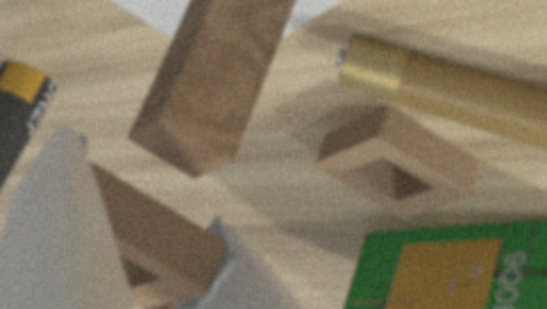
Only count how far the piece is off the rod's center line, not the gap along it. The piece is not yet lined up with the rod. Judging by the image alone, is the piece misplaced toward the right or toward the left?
Toward the left

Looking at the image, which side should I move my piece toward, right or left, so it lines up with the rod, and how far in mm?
Right, 3 mm

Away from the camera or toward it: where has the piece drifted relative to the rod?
Away from it
